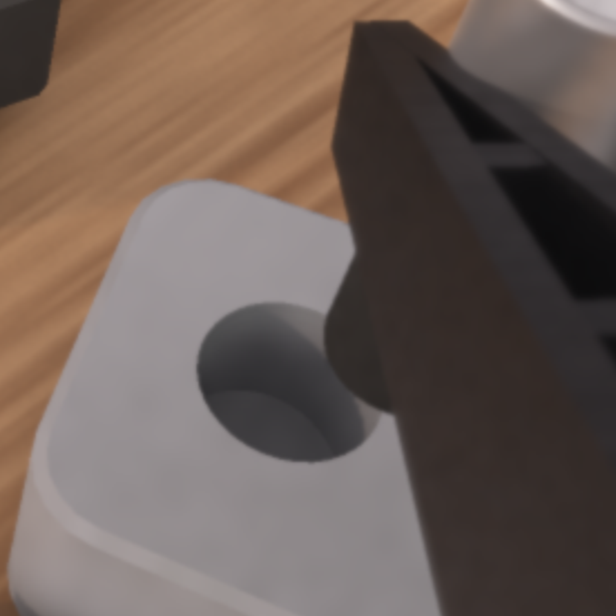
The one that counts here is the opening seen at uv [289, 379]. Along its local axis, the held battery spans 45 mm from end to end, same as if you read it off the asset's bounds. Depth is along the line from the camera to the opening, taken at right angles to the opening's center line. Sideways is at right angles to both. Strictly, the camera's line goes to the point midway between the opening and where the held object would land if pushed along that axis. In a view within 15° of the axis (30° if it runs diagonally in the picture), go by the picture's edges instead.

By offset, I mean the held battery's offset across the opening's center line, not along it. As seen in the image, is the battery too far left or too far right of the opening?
Too far right
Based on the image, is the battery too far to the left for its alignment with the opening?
No
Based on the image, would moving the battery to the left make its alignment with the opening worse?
No
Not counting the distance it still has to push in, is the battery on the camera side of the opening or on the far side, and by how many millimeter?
On the camera side, 1.1 mm.
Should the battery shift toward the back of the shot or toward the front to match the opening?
Toward the back
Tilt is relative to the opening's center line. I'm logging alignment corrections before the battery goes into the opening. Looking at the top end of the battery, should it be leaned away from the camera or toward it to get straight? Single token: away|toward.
away
